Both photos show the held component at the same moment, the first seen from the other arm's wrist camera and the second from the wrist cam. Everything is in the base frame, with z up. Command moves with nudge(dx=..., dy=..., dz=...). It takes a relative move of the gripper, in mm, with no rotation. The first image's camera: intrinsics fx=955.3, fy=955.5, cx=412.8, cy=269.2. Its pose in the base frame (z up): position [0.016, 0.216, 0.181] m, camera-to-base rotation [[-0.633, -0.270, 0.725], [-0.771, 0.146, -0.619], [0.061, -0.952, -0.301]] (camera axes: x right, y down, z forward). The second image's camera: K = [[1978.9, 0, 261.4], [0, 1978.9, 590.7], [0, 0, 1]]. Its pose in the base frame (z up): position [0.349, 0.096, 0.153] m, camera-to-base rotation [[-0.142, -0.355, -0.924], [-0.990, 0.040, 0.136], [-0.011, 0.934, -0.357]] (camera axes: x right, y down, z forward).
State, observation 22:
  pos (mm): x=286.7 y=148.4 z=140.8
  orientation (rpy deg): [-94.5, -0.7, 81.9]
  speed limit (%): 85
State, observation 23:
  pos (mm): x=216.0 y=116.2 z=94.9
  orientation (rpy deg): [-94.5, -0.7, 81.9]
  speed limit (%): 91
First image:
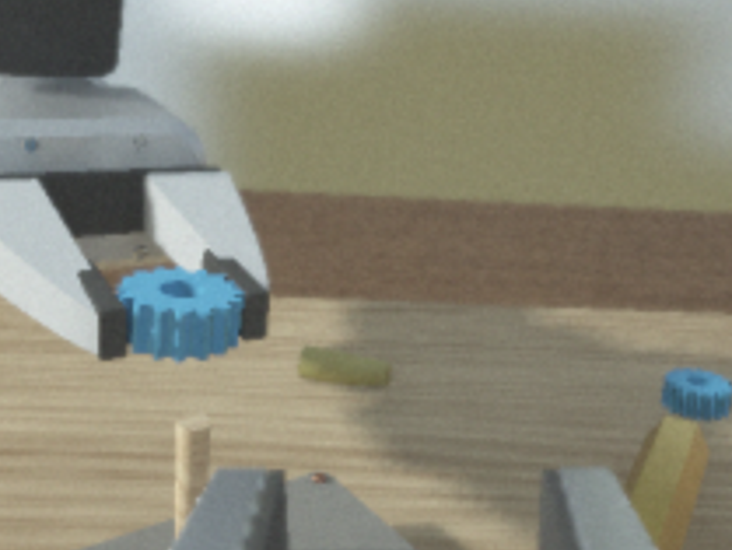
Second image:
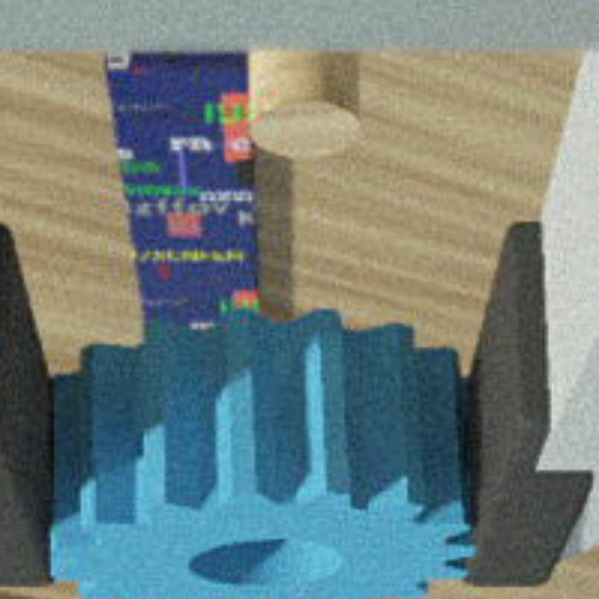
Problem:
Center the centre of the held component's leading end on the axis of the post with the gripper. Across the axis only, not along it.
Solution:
nudge(dx=-4.3, dy=-2.9, dz=-0.3)

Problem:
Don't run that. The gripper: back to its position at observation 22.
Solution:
nudge(dx=70.7, dy=32.2, dz=45.9)

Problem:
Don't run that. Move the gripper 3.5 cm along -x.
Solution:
nudge(dx=-35.0, dy=0.0, dz=0.0)
